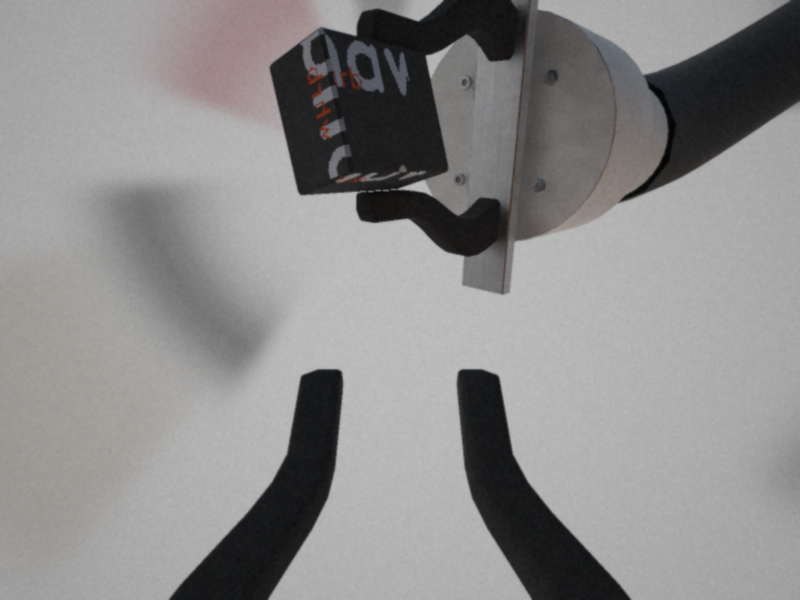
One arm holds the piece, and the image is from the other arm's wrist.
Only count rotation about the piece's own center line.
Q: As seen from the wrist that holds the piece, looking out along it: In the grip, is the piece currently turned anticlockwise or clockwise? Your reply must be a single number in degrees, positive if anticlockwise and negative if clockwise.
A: -18
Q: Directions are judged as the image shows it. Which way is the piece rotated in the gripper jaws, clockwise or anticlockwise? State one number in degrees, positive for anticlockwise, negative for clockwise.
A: 18
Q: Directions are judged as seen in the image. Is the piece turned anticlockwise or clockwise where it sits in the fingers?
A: Anticlockwise
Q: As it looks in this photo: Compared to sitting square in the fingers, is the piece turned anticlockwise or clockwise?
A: Anticlockwise
